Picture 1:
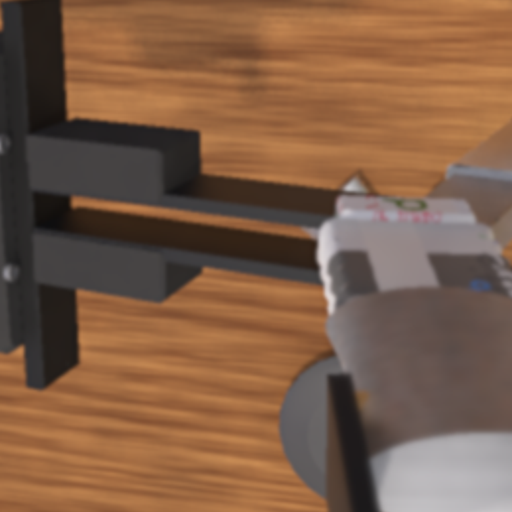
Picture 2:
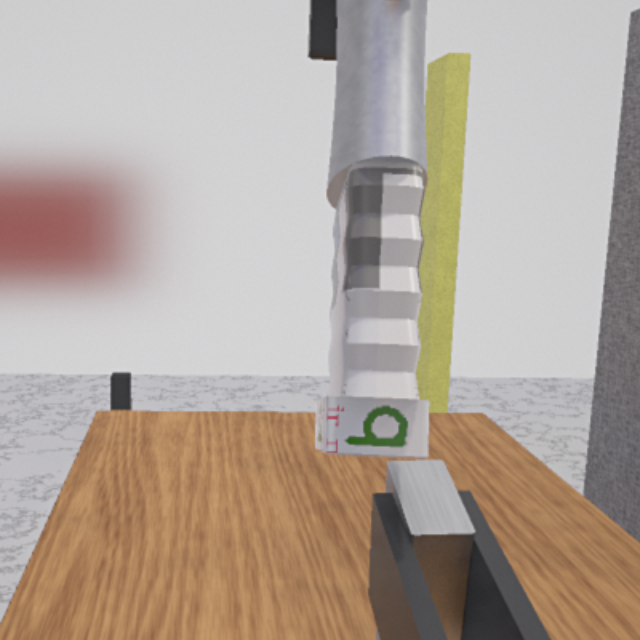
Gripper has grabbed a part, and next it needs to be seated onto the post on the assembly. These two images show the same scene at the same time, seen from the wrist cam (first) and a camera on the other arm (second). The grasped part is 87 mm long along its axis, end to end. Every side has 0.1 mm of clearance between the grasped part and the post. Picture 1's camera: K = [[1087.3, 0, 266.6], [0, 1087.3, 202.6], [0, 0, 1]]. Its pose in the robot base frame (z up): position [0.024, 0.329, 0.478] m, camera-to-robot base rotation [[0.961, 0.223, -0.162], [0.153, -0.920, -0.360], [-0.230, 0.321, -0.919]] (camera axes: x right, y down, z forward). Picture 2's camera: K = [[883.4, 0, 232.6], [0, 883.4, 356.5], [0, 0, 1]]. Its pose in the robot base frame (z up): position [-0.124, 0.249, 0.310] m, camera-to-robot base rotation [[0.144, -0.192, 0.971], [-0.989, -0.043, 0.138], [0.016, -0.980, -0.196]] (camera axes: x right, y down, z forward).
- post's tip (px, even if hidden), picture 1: [414, 267]
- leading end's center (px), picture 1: [399, 231]
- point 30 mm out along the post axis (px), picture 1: [361, 315]
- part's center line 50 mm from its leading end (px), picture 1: [444, 348]
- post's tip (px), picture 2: [428, 494]
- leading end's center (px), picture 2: [366, 453]
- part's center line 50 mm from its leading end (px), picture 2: [376, 149]
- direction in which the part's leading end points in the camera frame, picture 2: [-0.04, 1.00, -0.07]
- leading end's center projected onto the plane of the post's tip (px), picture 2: [363, 498]
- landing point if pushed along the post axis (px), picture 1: [413, 219]
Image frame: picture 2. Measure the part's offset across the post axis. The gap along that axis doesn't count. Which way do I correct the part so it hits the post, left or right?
right
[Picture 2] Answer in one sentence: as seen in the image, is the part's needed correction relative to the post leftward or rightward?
Its needed correction is rightward.
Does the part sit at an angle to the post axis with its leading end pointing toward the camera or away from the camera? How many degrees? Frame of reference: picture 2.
toward, 29°
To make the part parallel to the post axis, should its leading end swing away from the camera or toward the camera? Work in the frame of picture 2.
away
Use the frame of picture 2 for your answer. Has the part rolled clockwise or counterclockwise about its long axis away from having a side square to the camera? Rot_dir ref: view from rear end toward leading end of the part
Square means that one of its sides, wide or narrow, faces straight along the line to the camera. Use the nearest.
counterclockwise
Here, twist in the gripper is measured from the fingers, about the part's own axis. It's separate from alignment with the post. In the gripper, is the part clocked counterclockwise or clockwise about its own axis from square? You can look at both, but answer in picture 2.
clockwise
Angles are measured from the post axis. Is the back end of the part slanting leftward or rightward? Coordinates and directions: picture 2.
It slants leftward.
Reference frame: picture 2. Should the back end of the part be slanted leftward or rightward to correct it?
It should be slanted rightward.
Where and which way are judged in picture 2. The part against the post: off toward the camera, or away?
toward the camera
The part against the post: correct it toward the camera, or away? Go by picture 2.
away
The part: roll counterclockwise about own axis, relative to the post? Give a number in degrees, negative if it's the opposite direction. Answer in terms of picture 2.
-4
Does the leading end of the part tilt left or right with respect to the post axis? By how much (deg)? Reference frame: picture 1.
left, 29°
